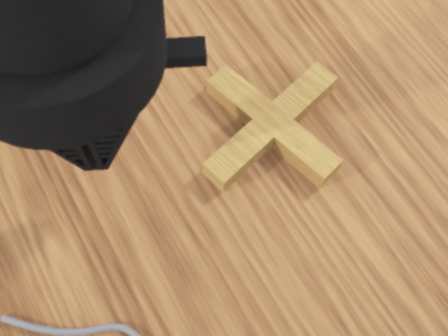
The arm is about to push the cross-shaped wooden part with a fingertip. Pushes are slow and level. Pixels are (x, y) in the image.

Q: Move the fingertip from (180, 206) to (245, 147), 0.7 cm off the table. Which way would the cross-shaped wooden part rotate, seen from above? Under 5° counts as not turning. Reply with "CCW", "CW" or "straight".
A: straight
